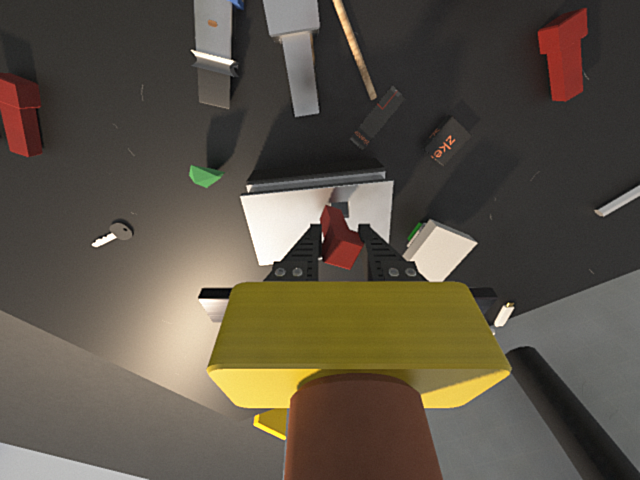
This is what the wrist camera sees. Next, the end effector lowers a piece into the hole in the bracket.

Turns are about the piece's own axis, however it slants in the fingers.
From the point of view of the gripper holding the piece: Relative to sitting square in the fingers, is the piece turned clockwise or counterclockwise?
Clockwise
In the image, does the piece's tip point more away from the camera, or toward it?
Away
